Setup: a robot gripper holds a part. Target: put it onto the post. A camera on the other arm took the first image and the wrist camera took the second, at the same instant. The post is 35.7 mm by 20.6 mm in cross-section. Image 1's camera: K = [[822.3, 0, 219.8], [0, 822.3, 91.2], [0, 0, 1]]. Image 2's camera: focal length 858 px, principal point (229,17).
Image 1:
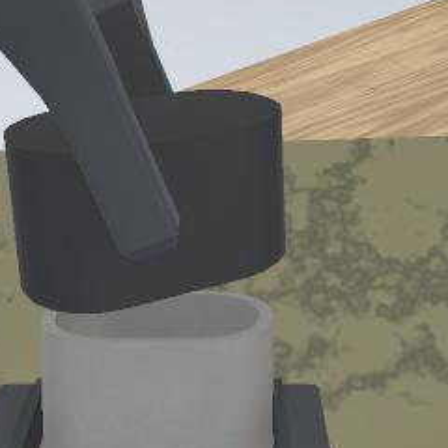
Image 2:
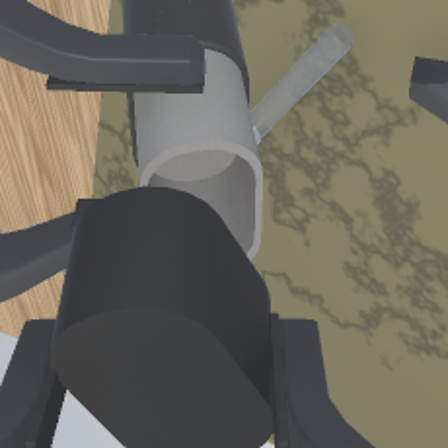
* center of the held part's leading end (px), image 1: (156,260)
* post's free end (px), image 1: (158,314)
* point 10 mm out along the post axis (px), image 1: (157,251)
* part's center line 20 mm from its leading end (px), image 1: (147,129)
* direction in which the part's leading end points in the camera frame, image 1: [0.05, 0.97, 0.23]
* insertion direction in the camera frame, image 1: [0.00, 0.99, 0.10]
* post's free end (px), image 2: (202,214)
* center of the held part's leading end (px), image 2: (175,269)
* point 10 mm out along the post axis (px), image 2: (209,262)
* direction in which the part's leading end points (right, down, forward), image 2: [0.00, -0.57, 0.82]
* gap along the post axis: 10.3 mm
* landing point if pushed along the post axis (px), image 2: (170,219)
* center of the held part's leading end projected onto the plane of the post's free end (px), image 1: (156,328)
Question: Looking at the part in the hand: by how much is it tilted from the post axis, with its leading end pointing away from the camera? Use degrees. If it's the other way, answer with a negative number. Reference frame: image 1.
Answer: 8
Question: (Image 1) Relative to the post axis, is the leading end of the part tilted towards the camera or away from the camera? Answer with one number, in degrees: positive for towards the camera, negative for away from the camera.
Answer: -8
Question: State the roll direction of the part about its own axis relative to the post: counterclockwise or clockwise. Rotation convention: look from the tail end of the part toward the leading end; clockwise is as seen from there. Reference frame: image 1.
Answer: counterclockwise
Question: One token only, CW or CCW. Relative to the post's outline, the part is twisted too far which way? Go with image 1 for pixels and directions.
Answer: CCW
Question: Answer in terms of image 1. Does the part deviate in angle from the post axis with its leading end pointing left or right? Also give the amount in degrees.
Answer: right, 3°
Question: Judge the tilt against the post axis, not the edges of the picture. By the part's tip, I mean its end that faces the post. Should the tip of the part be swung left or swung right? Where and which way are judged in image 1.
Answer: It should be swung left.
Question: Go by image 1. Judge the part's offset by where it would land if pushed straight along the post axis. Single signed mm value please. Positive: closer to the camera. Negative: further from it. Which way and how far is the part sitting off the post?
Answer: 5.7
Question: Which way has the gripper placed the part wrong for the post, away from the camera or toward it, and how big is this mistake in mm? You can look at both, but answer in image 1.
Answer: Toward the camera, 5.7 mm.
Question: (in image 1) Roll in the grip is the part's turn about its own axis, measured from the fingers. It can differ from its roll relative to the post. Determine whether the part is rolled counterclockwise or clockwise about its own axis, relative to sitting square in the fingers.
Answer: counterclockwise
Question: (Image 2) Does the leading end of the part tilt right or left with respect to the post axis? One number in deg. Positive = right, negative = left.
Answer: 8
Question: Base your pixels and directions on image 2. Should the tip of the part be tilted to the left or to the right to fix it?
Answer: The tip should be tilted to the left.
